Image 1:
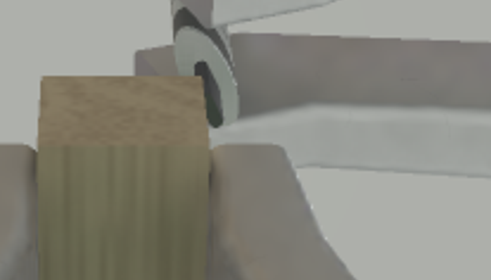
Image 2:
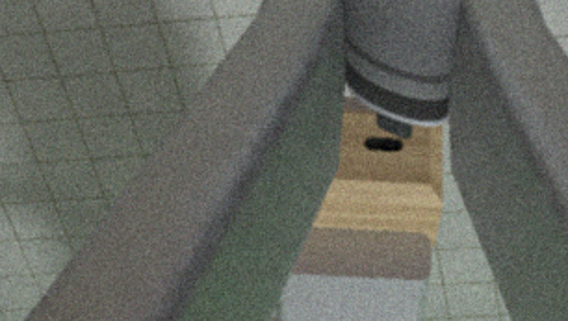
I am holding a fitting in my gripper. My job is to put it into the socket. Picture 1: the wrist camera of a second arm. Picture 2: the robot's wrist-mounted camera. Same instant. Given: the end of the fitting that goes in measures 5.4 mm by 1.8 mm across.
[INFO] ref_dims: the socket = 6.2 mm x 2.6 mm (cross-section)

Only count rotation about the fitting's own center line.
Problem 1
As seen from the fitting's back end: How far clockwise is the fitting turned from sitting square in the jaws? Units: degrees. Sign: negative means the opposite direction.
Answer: 25
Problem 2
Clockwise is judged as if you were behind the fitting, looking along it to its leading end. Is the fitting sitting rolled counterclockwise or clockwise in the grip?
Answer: clockwise
